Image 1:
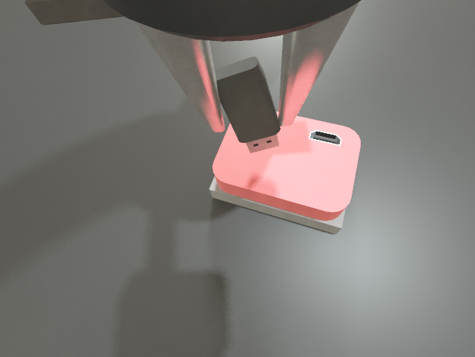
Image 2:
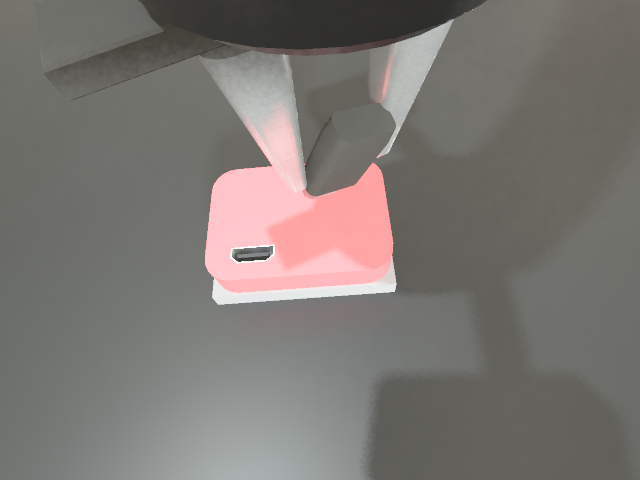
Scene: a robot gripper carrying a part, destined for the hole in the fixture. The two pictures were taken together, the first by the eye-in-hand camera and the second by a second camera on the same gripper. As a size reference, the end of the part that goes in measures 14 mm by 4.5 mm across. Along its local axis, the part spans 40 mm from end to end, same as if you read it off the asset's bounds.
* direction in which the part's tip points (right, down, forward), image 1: [0.33, 0.63, 0.70]
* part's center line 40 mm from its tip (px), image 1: [234, 68]
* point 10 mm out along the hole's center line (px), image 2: [245, 241]
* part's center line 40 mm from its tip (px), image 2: [364, 122]

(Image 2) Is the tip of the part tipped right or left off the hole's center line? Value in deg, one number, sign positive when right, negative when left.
-16.3

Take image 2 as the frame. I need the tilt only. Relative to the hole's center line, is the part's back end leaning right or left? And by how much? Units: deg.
right, 16.3°
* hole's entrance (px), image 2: [252, 254]
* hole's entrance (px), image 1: [325, 137]

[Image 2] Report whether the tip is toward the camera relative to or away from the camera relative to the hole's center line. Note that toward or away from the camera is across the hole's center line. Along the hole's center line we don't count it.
away

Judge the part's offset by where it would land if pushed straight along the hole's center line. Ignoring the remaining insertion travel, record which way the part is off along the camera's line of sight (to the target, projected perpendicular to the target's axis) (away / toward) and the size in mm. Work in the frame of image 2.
Away, 11.3 mm

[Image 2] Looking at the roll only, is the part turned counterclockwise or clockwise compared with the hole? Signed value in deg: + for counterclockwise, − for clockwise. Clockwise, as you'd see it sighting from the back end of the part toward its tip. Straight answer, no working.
22.1

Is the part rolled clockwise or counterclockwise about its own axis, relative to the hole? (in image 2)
counterclockwise
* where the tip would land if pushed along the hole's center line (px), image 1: [264, 155]
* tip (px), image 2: [321, 190]
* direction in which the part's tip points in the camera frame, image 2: [-0.27, 0.32, 0.91]

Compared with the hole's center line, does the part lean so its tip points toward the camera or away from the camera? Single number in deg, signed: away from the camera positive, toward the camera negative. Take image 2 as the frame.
14.3

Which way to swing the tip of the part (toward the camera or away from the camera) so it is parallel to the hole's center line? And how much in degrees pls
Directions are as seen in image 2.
toward, 14.3°
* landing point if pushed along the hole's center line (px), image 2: [323, 203]
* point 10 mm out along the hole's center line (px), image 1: [329, 125]
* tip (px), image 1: [264, 146]
